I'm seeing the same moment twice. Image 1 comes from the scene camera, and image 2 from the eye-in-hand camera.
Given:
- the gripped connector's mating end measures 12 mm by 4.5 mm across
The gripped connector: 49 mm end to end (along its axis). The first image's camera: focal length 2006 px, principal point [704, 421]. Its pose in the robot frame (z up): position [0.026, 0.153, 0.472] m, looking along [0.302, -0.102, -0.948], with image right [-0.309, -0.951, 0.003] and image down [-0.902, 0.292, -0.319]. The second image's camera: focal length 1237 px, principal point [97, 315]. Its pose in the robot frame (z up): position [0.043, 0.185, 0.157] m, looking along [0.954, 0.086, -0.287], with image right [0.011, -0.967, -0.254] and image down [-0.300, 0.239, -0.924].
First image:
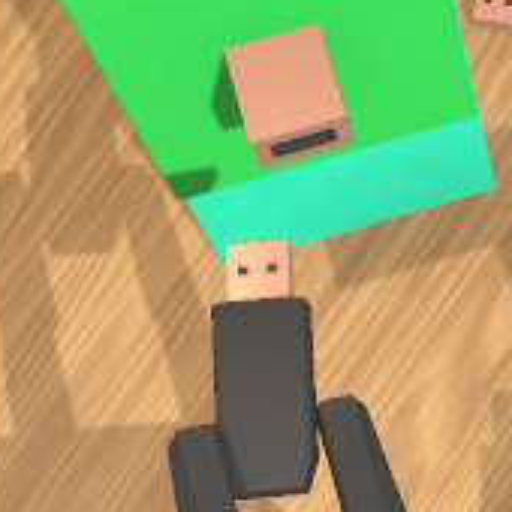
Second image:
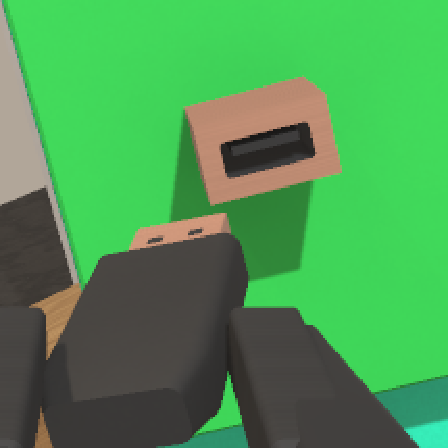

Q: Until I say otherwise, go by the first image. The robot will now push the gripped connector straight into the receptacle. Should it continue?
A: Not yet. Swing the gripped connector's tail end 12° to the right and 6° toward the viewer, pivoting on its tip. Move the gripped connector 13.5 mm to the right and 6.1 mm toward the viewer. Then push it straight in.
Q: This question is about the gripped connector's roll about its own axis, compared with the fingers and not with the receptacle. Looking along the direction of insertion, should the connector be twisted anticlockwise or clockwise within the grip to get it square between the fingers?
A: clockwise
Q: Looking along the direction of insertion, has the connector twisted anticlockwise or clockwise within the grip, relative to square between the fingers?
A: anticlockwise
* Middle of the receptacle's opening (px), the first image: [303, 143]
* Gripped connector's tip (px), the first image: [258, 245]
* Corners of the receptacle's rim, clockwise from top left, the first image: [268, 146], [333, 127], [338, 140], [274, 158]
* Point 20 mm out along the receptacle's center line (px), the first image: [330, 233]
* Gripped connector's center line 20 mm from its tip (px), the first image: [263, 345]
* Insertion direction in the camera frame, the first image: [-0.31, -0.90, 0.30]
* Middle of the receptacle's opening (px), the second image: [267, 150]
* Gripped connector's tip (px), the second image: [185, 235]
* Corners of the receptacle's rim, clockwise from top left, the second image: [218, 143], [308, 120], [316, 157], [227, 179]
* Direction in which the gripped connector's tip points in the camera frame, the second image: [0.20, -0.43, 0.88]
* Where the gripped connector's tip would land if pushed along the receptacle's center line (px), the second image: [179, 209]
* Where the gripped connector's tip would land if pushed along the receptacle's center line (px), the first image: [239, 174]
